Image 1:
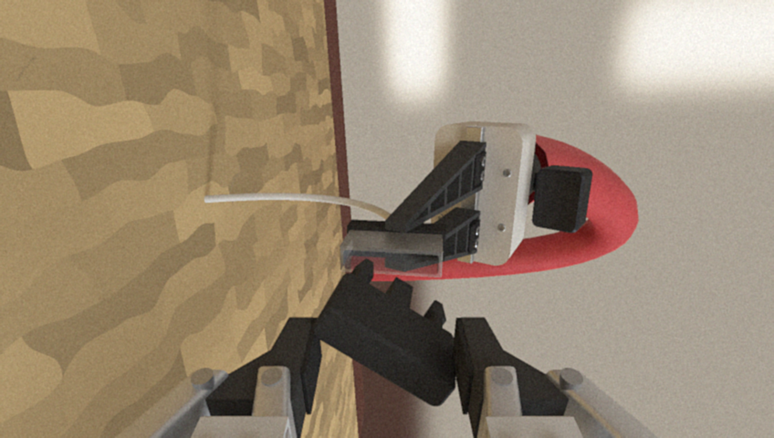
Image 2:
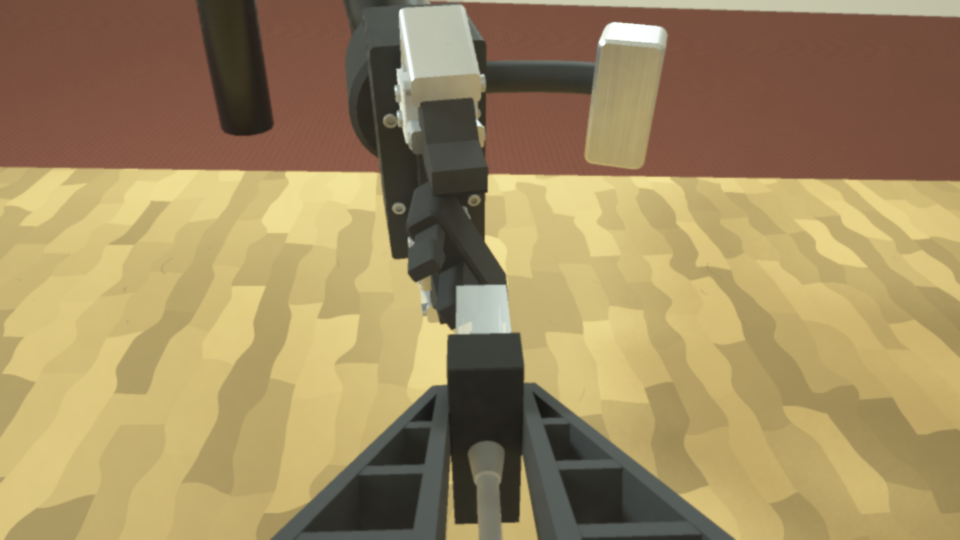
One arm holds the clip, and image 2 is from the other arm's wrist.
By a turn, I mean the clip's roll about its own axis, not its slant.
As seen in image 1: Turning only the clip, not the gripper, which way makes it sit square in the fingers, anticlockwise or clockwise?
anticlockwise
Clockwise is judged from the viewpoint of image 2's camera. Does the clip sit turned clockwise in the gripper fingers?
no
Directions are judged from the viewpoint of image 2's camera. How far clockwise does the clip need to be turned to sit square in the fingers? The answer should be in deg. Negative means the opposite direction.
30
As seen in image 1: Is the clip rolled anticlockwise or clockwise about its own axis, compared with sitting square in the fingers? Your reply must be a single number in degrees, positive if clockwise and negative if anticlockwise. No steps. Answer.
30
